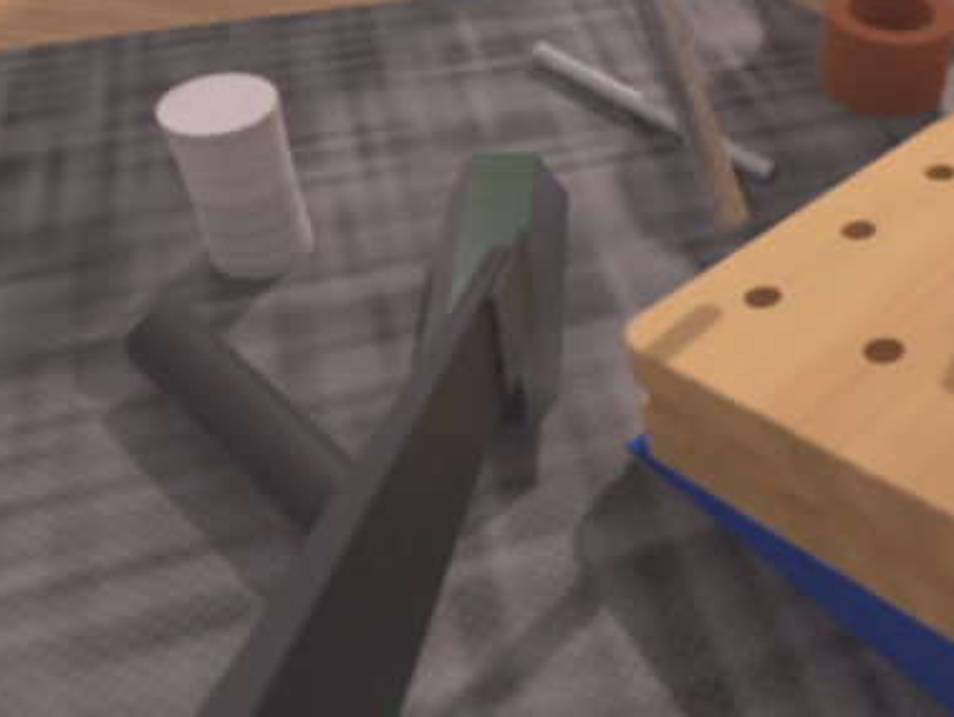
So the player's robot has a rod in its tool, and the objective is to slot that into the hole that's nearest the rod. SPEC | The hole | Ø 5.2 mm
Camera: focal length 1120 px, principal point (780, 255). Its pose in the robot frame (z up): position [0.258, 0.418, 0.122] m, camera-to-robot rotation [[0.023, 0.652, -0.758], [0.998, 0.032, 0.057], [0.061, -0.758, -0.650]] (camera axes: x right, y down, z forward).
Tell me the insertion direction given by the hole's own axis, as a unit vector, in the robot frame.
[0.15, 0.16, -0.98]
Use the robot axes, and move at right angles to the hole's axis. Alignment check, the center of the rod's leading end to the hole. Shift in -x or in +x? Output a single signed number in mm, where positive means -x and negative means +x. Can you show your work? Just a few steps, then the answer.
Move right ≈ 2.7 mm, along [-0.09, 0.99, 0.14]
Move away from the camera ≈ -4.9 mm, along [-0.99, -0.06, -0.16]
x: 2.7 × -0.09 + -4.9 × -0.99 = 4.6 mm
=> -4.6
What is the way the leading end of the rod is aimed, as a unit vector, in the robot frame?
[0.13, 0.33, -0.93]
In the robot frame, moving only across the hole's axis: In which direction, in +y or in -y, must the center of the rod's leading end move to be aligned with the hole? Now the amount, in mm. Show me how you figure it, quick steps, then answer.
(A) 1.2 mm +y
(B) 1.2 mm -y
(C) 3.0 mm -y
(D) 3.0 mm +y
Move right ≈ 2.7 mm, along [-0.09, 0.99, 0.14]
Move away from the camera ≈ -4.9 mm, along [-0.99, -0.06, -0.16]
y: 2.7 × 0.99 + -4.9 × -0.06 = 3.0 mm
=> D
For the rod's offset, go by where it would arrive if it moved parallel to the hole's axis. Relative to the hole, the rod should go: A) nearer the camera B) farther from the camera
A
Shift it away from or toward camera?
Toward
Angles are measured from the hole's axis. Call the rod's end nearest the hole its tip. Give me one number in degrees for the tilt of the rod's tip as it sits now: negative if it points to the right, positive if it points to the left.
-10°
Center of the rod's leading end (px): (731, 217)
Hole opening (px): (762, 297)
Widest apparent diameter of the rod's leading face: 35 px
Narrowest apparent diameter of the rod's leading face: 17 px
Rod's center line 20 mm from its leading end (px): (682, 83)
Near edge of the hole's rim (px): (764, 308)
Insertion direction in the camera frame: [0.10, 0.84, 0.53]
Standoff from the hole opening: 9.9 mm
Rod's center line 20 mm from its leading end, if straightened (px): (711, 77)
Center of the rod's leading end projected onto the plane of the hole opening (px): (740, 280)
